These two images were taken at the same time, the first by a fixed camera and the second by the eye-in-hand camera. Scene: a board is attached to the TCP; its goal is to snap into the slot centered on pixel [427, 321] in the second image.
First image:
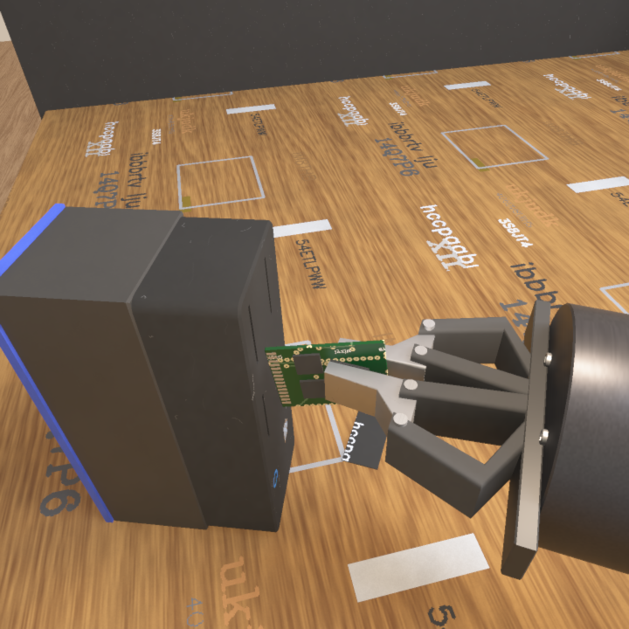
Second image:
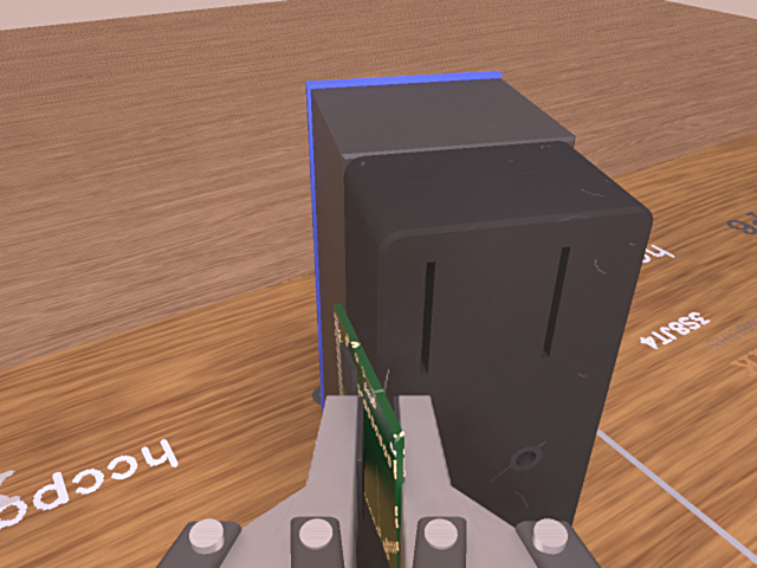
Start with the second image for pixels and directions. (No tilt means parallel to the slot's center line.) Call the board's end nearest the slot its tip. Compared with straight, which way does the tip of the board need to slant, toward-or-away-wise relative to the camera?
Toward the camera
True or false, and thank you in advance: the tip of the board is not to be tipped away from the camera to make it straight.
True
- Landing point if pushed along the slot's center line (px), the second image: (331, 334)
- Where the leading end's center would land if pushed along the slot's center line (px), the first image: (240, 376)
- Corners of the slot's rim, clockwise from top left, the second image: (426, 262), (435, 261), (427, 374), (419, 375)
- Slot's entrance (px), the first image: (253, 335)
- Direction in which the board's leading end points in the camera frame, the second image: [-0.26, -0.42, 0.87]
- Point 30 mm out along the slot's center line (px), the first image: (324, 340)
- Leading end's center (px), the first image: (274, 378)
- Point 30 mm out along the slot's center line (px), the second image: (469, 409)
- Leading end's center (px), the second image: (341, 370)
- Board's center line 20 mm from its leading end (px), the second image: (364, 427)
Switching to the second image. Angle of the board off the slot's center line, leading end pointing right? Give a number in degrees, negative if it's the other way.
-5
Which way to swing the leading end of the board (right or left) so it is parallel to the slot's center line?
Right
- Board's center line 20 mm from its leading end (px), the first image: (325, 375)
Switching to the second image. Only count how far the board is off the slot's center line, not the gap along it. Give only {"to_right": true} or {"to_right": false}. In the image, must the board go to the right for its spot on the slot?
{"to_right": true}
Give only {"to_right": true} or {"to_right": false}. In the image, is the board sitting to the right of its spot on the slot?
{"to_right": false}
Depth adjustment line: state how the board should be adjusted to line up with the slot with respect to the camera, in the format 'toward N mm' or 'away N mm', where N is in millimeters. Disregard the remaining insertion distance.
away 6.8 mm
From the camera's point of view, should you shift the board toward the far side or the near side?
The far side
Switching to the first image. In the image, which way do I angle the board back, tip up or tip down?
Tip up
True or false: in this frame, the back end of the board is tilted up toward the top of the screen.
True
